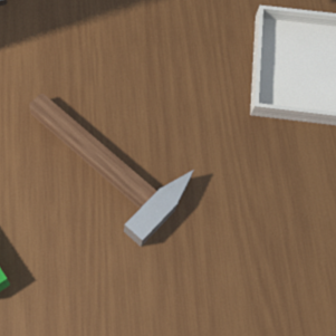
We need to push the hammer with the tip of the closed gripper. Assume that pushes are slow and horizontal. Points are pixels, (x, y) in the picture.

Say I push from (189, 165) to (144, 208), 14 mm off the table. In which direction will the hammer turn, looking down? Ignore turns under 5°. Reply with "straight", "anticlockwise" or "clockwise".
straight
